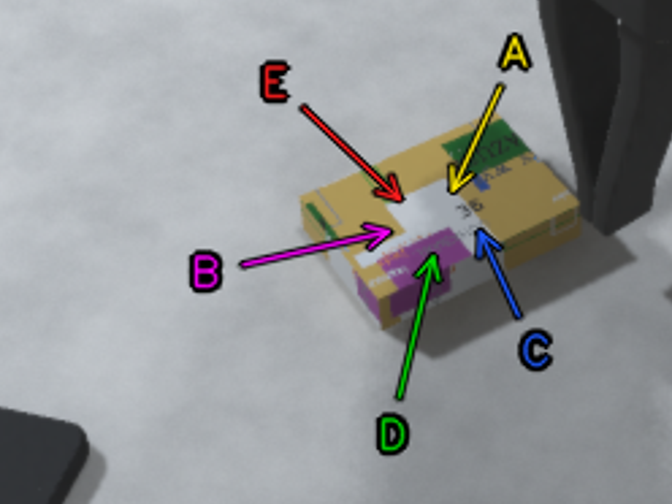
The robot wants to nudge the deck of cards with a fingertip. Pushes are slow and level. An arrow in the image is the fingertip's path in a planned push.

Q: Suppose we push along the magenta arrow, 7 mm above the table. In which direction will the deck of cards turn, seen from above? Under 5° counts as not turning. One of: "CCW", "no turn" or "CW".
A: no turn
